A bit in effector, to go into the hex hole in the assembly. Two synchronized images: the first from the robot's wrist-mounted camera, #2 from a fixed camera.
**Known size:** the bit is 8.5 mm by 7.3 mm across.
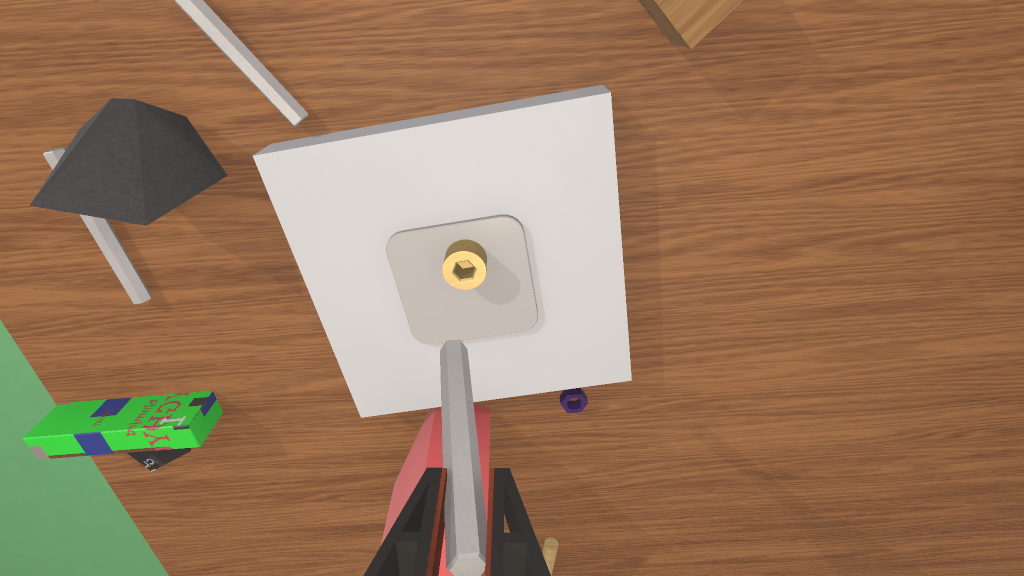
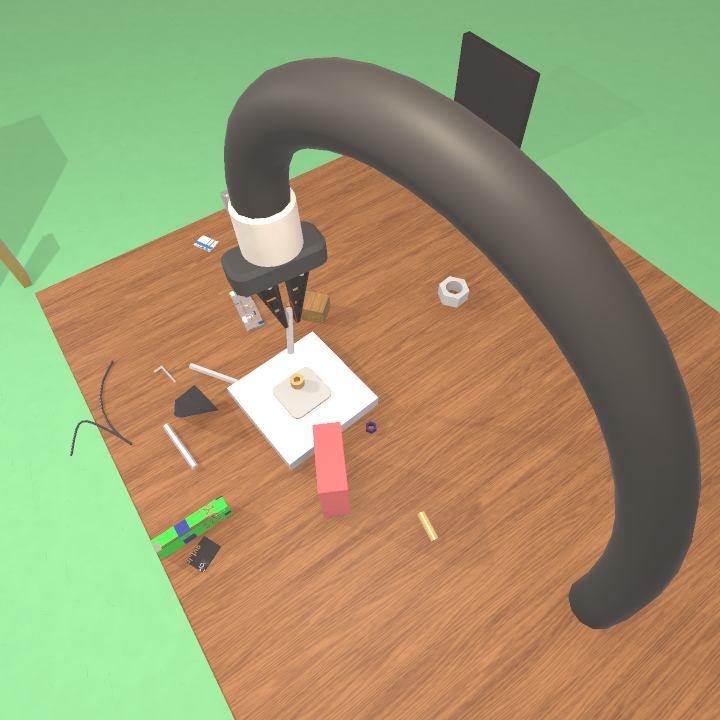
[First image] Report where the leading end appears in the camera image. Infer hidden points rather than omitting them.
(453, 349)

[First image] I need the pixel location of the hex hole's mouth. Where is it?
(464, 270)

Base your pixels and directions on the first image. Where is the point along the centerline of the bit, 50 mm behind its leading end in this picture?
(462, 473)

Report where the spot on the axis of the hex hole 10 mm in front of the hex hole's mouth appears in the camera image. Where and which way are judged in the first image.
(462, 282)

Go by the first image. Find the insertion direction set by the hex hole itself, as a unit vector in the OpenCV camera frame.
[-0.01, -0.49, 0.87]

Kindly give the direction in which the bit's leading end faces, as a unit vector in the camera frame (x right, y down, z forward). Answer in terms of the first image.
[-0.14, -0.46, 0.88]

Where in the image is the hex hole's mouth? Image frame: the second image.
(296, 379)

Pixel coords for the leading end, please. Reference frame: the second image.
(290, 352)

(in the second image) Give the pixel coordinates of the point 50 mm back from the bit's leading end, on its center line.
(289, 323)

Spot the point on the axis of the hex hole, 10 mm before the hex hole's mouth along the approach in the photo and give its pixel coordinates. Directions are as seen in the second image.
(295, 375)

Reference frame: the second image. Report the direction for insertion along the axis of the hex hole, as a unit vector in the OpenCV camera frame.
[0.02, 0.55, 0.84]

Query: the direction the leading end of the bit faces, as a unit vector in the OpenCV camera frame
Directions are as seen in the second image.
[-0.08, 0.62, 0.78]

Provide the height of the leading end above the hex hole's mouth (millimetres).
57.5 mm

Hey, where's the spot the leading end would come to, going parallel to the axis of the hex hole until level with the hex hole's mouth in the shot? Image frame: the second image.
(296, 377)

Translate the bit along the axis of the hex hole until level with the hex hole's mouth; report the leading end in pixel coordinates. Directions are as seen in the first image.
(465, 264)

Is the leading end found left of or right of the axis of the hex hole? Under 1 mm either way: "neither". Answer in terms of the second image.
neither

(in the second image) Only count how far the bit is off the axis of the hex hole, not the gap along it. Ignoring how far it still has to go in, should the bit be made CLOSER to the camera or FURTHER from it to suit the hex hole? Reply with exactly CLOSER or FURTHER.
CLOSER

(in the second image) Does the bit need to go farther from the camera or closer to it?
Closer to the camera, by 2.9 mm.

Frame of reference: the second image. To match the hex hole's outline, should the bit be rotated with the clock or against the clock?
against

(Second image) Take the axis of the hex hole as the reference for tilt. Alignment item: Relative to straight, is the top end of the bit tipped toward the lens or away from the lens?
The top end is tipped 4° away from the lens.

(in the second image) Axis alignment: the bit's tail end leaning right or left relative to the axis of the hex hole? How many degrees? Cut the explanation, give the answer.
right, 6°
